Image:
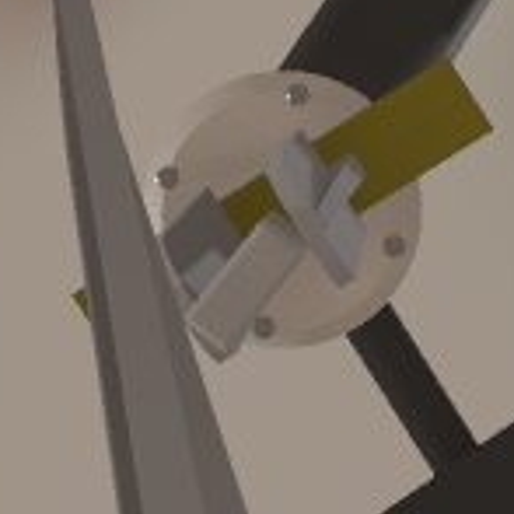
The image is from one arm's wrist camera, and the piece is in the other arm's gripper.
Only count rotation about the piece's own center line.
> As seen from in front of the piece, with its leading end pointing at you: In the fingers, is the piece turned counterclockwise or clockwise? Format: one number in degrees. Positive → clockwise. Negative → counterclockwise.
-19.0
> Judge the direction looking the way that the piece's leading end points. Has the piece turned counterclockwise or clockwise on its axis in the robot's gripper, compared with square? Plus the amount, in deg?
clockwise, 19.0°
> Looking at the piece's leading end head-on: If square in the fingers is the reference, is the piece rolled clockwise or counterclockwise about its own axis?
counterclockwise
